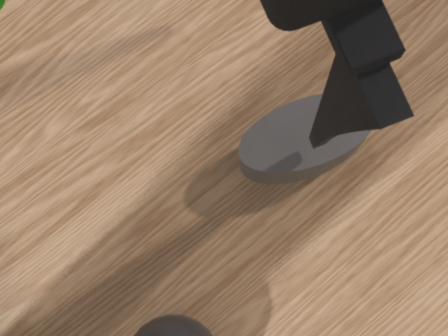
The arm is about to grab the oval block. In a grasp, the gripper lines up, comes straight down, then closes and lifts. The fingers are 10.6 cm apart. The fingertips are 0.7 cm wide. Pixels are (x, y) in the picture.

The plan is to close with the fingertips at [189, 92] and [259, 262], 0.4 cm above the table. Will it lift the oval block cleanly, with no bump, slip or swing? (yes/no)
no
